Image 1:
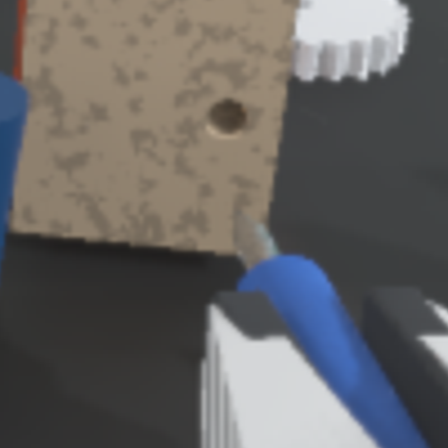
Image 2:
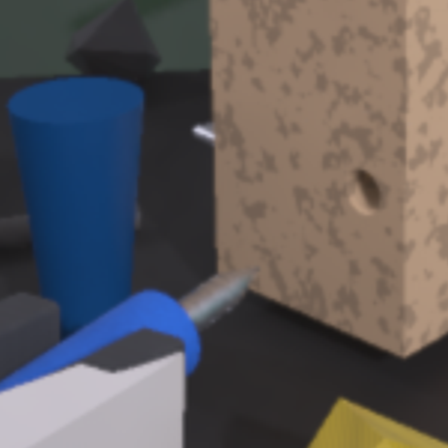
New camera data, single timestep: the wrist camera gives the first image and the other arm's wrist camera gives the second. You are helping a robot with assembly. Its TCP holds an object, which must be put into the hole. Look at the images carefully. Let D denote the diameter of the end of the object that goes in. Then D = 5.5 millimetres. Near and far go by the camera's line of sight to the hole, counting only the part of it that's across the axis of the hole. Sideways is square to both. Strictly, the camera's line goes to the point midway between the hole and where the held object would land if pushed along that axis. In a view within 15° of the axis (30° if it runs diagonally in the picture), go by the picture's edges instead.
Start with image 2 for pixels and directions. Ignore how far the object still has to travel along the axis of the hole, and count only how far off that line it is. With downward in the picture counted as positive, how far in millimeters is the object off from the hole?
+4.0 mm

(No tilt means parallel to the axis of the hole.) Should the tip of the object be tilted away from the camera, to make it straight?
No

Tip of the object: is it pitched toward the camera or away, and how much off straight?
Away, 9°

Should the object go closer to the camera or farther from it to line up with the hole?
Closer

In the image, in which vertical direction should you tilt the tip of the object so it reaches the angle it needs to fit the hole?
Down
